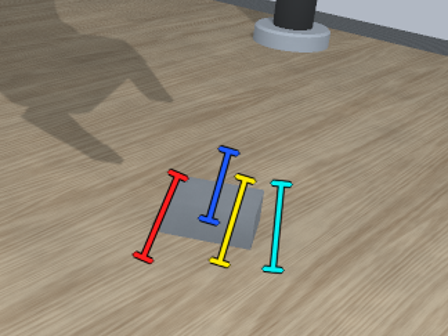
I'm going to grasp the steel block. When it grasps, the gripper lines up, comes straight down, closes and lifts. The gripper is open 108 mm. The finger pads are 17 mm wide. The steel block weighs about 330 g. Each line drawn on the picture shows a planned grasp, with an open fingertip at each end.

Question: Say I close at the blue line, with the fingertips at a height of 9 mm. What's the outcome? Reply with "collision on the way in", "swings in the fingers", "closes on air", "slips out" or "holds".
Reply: collision on the way in
